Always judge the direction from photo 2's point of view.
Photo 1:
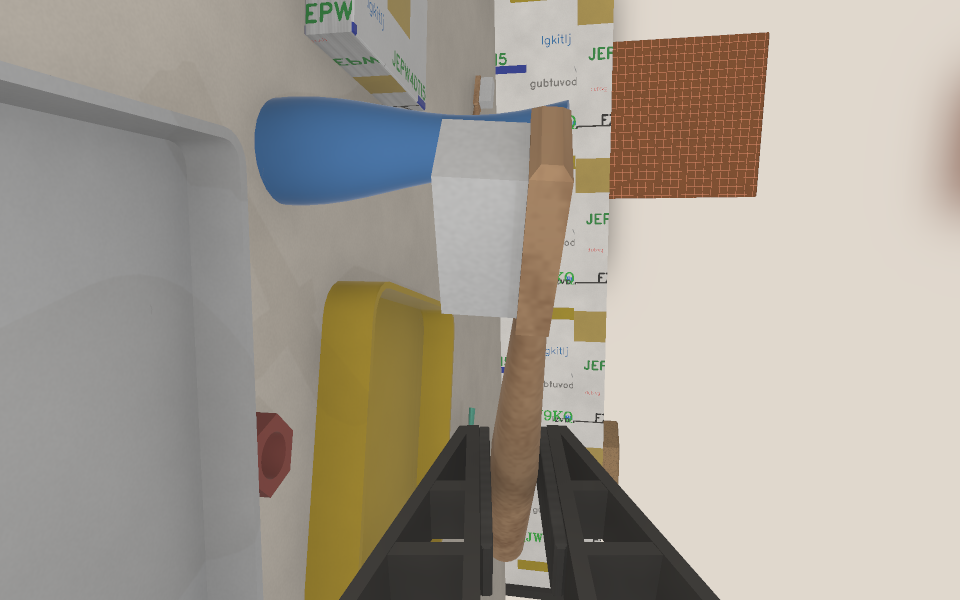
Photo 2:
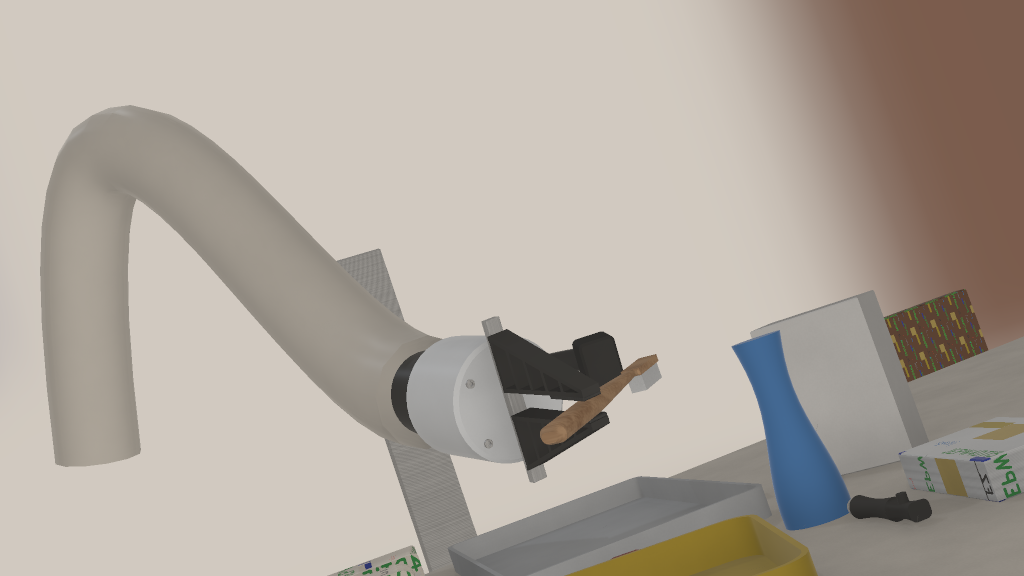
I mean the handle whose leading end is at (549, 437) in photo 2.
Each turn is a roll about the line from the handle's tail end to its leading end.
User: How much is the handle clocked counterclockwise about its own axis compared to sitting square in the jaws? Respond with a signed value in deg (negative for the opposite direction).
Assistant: +5
